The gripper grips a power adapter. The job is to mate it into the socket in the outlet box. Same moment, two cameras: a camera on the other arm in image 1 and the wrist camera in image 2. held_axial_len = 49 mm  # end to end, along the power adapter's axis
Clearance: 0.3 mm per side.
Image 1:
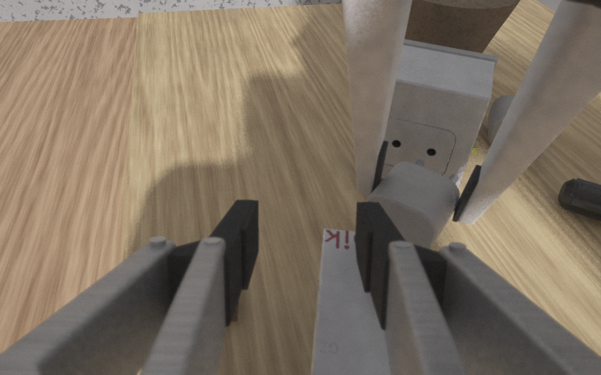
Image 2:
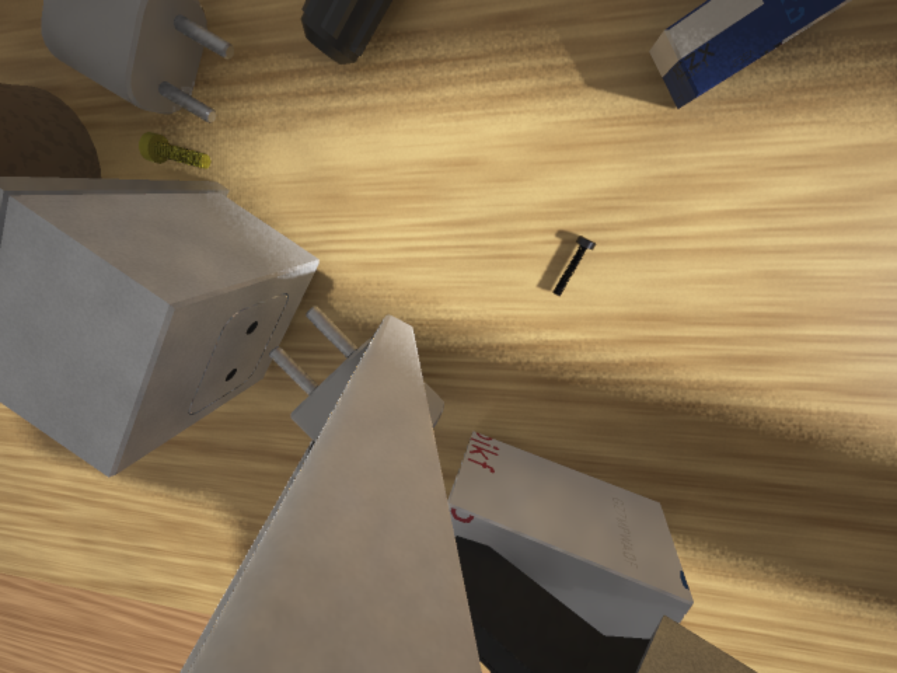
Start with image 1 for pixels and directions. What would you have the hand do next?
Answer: Tilt the power adapter's rear end 14 deg to the right, pivoting on its tip. Move the power adapter 15 mm to the left and 3 mm toward the viewer. Then slide it straight in.
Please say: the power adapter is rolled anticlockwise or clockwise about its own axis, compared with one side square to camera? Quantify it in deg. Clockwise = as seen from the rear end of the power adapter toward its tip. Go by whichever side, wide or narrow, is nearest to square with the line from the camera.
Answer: anticlockwise, 13 deg
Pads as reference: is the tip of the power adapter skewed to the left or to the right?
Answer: right
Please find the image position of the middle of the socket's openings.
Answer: [413, 147]
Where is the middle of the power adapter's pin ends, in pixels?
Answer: [437, 169]
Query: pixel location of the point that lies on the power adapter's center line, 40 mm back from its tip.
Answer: [405, 213]
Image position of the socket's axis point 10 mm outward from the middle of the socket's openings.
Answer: [410, 158]
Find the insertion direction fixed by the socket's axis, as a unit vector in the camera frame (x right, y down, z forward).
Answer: [0.35, -0.62, 0.71]
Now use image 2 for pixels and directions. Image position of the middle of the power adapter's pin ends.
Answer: [291, 330]
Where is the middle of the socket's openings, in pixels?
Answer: [241, 352]
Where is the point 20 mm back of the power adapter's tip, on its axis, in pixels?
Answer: [338, 378]
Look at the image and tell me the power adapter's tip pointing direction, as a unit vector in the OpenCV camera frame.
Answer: [-0.69, -0.72, -0.08]
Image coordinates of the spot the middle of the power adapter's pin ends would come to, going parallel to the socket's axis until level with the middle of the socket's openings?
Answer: [263, 311]
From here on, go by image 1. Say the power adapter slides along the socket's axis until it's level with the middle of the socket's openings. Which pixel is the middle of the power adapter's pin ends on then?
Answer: [440, 158]
